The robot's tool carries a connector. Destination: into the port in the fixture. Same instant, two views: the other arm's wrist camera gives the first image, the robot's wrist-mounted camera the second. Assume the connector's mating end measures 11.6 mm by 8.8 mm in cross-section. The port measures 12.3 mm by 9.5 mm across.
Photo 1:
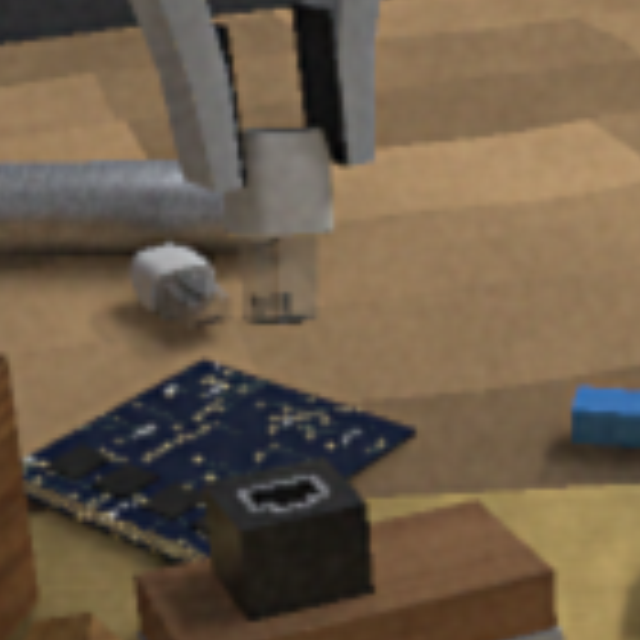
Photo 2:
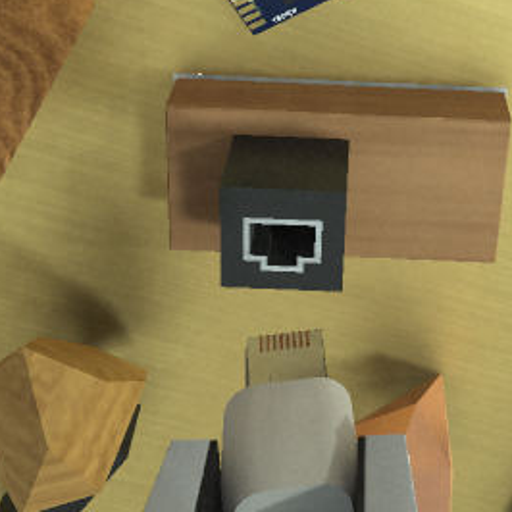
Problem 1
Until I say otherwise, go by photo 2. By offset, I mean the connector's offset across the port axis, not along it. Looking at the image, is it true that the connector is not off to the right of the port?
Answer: No

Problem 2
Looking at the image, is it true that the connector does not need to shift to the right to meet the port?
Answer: Yes

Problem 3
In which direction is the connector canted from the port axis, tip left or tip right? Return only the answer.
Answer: left

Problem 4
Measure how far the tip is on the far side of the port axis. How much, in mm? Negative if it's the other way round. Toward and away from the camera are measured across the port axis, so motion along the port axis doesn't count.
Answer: -3.8

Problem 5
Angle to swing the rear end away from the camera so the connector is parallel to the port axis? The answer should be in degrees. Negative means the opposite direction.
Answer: 8

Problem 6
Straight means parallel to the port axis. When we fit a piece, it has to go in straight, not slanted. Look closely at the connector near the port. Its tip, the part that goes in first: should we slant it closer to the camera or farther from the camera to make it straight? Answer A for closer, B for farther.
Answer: A
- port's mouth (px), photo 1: (283, 492)
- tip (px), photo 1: (280, 319)
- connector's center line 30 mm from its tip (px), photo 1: (277, 145)
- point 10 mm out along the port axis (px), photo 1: (278, 440)
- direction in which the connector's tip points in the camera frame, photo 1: [0.02, 0.98, 0.17]
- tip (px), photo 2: (285, 350)
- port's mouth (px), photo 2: (282, 240)
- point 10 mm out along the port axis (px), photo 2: (277, 277)
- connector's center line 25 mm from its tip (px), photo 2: (291, 477)
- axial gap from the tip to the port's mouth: 30.6 mm
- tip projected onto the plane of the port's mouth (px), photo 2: (300, 225)
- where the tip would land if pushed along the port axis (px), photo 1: (294, 481)

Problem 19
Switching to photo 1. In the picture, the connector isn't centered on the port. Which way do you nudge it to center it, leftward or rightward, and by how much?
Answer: Leftward, 2.2 mm
